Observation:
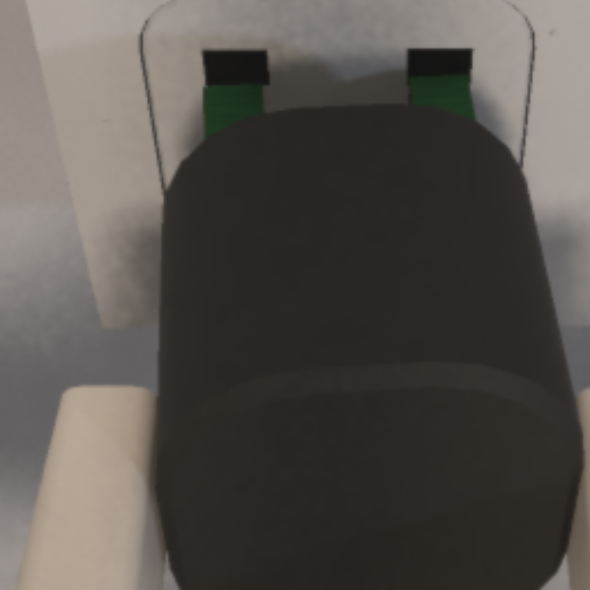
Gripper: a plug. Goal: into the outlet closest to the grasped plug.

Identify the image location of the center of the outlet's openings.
(339, 136)

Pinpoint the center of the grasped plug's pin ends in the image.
(337, 163)

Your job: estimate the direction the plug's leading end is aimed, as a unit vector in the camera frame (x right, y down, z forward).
[-0.07, -0.78, 0.62]

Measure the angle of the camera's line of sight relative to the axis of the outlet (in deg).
40

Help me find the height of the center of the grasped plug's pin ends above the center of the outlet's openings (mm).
2.7

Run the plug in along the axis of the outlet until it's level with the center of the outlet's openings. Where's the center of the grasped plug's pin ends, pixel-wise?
(337, 147)

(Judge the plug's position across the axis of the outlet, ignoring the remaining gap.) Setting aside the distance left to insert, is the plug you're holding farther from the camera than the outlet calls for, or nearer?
Farther

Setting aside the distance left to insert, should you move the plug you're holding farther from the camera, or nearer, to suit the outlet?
Nearer

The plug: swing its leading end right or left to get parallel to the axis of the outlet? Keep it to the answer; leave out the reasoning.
Right

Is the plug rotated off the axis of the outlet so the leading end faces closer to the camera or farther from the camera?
Farther

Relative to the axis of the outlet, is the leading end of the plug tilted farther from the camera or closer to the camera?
Farther
